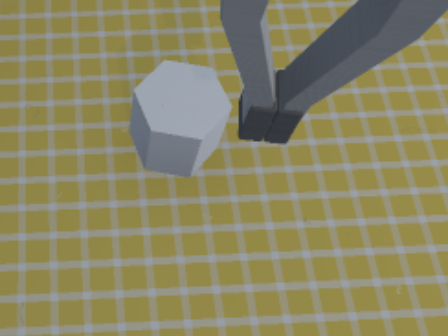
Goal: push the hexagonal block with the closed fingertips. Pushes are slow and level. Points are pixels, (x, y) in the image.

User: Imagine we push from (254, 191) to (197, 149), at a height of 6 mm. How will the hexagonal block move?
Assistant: It slides along with almost no turn.
